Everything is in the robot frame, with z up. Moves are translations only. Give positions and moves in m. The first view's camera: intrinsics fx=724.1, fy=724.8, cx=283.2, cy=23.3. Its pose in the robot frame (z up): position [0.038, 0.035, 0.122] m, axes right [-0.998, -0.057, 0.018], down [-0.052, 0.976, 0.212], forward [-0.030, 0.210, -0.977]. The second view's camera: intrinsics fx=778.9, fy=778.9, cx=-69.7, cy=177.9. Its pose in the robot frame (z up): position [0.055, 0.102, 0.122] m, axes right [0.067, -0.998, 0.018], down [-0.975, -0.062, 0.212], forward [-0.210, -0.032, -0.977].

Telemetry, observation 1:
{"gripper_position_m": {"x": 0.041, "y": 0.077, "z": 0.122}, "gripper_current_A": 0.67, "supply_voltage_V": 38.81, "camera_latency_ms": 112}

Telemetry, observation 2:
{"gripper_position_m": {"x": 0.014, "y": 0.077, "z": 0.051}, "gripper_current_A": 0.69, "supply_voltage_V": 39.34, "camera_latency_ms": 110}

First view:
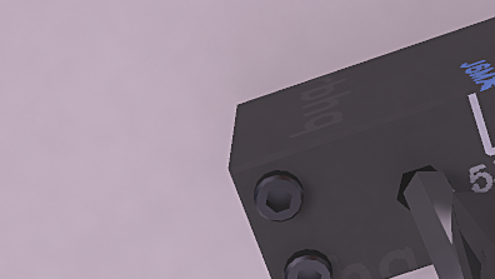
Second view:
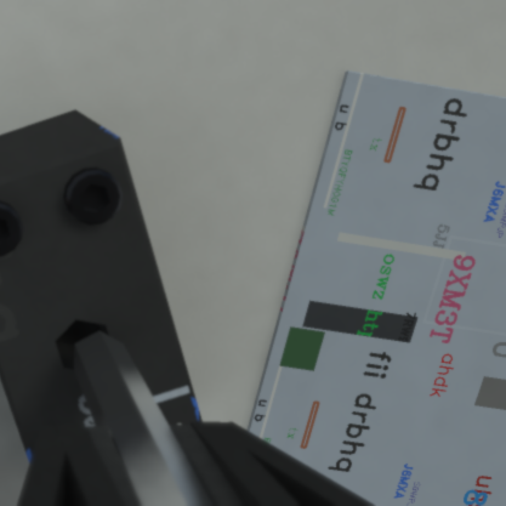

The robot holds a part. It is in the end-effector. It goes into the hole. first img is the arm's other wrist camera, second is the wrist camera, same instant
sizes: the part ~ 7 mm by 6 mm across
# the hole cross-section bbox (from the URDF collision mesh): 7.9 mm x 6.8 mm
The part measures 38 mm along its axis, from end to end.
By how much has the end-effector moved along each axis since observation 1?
{"x": -0.027, "y": 0.000, "z": -0.071}
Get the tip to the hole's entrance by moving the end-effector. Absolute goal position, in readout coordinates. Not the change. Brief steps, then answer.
Now at {"x": 0.014, "y": 0.077, "z": 0.051}
Move by {"x": 0.000, "y": 0.001, "z": -0.002}
x: 0.014 + 0.000 = 0.014
y: 0.077 + 0.001 = 0.078
z: 0.051 - 0.002 = 0.049
=> {"x": 0.014, "y": 0.078, "z": 0.049}
